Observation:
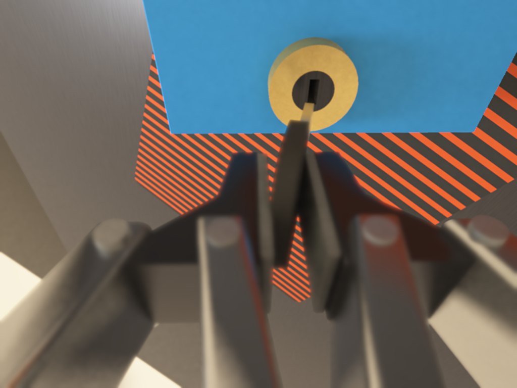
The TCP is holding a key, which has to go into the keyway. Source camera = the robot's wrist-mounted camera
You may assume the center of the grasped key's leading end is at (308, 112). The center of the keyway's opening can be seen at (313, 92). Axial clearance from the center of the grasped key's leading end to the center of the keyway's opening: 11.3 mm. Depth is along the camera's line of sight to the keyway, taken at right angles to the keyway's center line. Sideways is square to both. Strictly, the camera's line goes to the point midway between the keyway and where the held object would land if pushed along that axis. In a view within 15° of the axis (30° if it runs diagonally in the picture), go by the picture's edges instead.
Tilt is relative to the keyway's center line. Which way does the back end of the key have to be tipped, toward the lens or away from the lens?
Away from the lens
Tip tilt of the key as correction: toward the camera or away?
As correction, the tip should be tilted 9° toward the camera.
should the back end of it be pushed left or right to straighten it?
right
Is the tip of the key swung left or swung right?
It's swung right.
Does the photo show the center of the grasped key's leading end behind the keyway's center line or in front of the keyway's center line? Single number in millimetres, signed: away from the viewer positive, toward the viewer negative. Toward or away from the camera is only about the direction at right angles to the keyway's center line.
0
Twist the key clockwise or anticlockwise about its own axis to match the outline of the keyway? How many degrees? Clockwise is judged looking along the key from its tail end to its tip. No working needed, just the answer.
0 degrees
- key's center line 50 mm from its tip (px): (282, 222)
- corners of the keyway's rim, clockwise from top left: (309, 79), (319, 79), (316, 104), (306, 104)
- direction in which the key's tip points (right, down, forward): [0.22, -0.60, 0.77]
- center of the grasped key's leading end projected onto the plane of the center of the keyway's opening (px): (304, 96)
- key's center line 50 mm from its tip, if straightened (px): (346, 238)
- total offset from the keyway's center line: 3 mm
